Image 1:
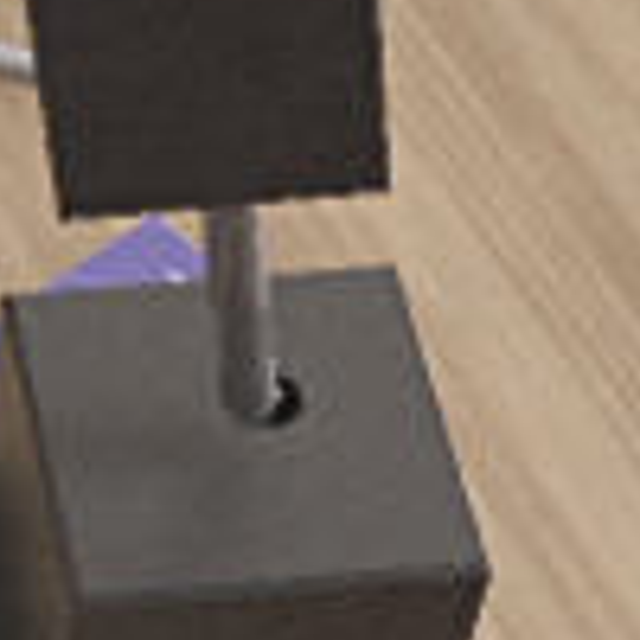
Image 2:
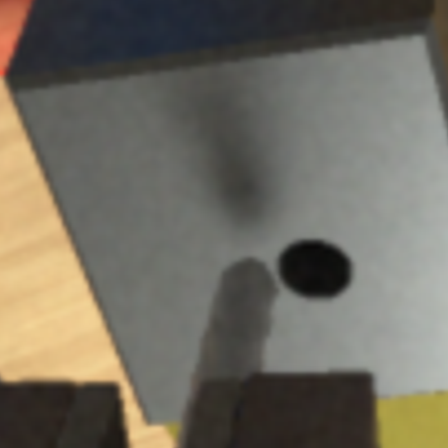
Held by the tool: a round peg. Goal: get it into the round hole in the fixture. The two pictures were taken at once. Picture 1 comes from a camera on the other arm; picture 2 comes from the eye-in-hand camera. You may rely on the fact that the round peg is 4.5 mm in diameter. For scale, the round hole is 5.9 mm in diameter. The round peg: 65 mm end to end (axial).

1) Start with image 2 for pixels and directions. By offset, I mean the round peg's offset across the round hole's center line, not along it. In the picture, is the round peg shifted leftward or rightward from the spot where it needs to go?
It's shifted leftward.
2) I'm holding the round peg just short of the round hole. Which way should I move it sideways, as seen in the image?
Right.
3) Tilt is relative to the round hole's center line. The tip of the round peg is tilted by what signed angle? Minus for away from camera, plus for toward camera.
-11.8°
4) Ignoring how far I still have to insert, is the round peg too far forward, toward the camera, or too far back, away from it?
It's too far forward.
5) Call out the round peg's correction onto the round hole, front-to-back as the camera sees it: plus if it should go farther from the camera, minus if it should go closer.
+1 mm
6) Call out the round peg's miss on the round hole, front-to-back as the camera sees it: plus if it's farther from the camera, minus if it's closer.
-1 mm
